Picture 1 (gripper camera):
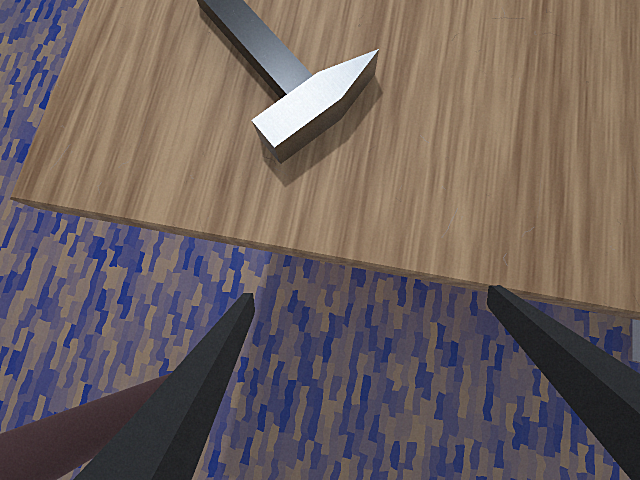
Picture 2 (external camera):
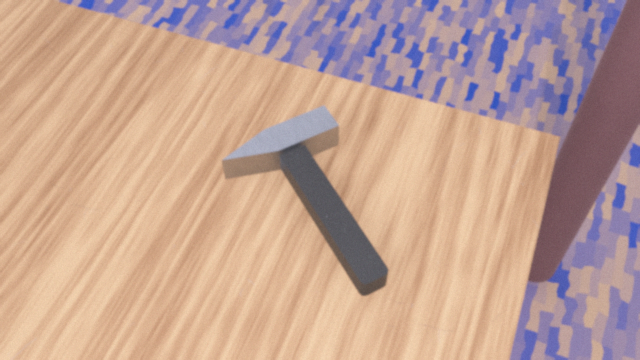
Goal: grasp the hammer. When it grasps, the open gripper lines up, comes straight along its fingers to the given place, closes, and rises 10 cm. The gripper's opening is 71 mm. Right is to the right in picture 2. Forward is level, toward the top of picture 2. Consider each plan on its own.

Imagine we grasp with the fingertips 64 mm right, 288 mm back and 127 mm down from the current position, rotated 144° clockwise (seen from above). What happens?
The fingers miss it, and close on air.

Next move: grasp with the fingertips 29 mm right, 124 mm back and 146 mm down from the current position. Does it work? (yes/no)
no

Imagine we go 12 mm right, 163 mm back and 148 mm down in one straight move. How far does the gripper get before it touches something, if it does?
About 189 mm

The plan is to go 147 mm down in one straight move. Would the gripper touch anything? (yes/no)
no

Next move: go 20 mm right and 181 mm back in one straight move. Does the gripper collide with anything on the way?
No.

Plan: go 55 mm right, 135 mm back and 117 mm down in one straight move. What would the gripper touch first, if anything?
Nothing
